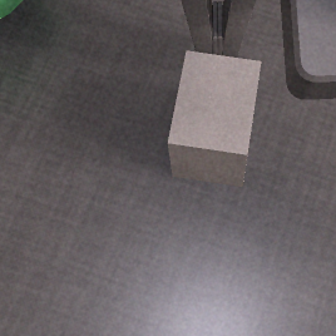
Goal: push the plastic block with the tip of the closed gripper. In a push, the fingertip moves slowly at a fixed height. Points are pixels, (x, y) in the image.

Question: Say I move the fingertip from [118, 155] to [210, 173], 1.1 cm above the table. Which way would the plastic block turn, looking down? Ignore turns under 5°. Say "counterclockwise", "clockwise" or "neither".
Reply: counterclockwise
